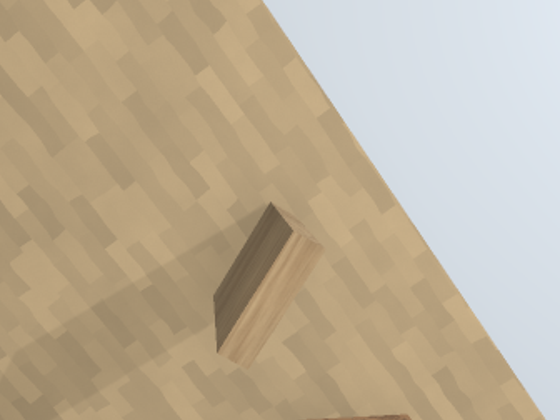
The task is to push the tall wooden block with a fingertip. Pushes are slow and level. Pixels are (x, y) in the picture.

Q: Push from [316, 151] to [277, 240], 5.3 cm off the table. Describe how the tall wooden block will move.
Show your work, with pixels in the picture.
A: In the picture, it goes mostly down.
The center of mass is at [260, 276]. Projected to the push's height, it's at [263, 283].
The push's line passes through the center of mass.
Pushing down, through the center of mass, slides it with almost no turn.
Answer: It slides along with almost no turn.
